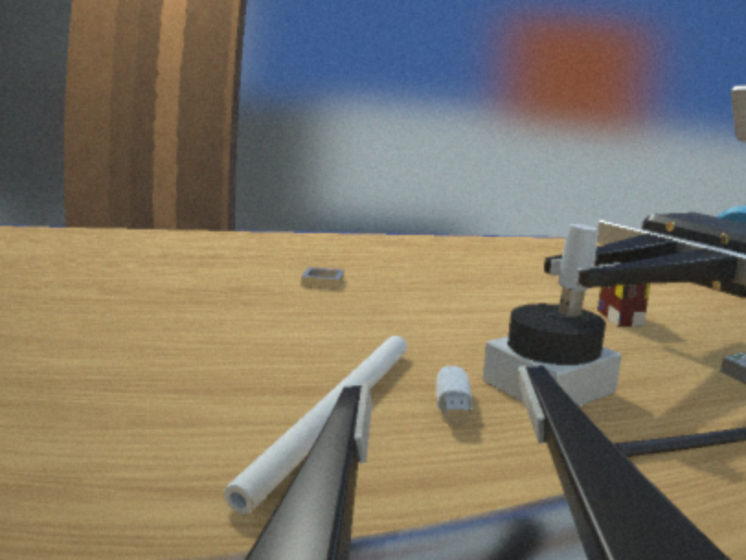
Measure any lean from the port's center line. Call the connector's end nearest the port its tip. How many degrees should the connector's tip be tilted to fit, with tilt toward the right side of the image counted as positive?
3°

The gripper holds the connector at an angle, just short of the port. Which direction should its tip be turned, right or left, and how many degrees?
Right, 3 degrees

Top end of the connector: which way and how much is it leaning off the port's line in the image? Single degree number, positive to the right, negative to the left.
3°

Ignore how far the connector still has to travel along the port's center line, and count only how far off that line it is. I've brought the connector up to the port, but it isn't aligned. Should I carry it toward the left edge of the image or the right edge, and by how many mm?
The left edge, 5.1 mm

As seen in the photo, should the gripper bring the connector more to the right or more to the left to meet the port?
It should bring it more to the left.
